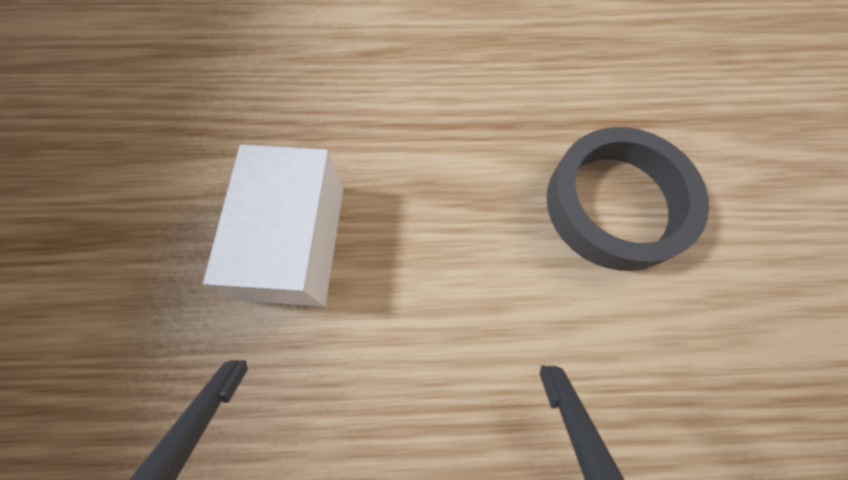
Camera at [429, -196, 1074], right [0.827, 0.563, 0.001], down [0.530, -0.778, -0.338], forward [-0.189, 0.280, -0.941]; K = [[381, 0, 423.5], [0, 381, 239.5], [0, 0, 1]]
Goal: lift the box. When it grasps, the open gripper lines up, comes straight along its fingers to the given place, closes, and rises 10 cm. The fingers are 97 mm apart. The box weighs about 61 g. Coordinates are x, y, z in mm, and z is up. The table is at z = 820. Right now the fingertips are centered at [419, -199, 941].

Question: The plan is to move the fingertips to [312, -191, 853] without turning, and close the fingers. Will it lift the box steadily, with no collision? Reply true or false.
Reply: true
